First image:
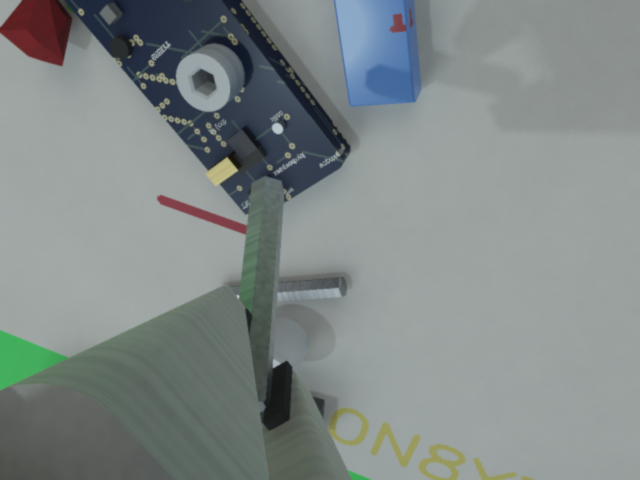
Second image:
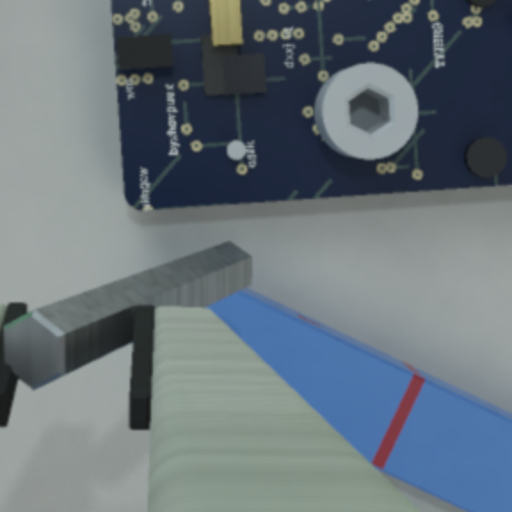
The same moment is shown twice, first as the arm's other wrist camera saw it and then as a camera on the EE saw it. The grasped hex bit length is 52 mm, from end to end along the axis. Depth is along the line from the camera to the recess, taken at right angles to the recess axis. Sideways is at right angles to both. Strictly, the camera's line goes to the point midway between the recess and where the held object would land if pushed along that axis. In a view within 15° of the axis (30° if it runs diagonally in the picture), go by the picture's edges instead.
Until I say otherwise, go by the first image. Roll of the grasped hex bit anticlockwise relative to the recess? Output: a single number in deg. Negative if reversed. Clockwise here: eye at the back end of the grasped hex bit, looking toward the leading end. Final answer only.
-5
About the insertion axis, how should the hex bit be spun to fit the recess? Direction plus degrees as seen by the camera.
CCW 5°
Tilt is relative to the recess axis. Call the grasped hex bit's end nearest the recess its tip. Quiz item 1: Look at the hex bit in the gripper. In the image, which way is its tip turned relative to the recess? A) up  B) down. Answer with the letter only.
A
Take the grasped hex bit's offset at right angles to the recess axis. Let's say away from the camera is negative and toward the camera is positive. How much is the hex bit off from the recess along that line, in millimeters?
+18.5 mm
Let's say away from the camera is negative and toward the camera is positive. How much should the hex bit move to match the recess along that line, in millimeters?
-18.5 mm
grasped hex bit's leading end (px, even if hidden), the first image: (268, 186)
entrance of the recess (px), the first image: (202, 83)
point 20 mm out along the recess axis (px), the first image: (167, 108)
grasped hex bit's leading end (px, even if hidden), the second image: (230, 268)
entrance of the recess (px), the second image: (370, 111)
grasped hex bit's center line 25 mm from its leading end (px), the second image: (154, 300)
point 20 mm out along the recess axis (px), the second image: (394, 108)
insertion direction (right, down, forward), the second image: [-0.02, -0.01, 1.00]
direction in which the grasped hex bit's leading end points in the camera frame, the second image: [0.40, -0.04, 0.92]
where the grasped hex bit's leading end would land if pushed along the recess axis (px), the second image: (217, 240)
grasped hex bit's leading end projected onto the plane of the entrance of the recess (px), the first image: (317, 125)
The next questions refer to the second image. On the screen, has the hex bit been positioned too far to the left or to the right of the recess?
It has been positioned too far to the left.
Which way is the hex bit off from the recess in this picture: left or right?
left
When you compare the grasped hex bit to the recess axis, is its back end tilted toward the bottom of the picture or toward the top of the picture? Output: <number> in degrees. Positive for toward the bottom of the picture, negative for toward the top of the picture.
2
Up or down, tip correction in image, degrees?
Down 2°
